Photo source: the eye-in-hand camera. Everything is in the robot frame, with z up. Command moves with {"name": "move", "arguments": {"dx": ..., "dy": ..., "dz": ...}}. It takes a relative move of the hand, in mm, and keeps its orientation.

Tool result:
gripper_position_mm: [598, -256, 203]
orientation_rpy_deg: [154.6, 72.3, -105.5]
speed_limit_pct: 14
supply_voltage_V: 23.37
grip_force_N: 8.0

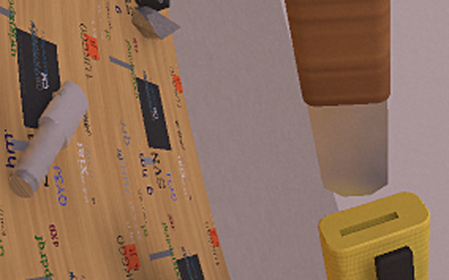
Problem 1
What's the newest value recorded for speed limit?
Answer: 14%
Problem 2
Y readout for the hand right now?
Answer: -256
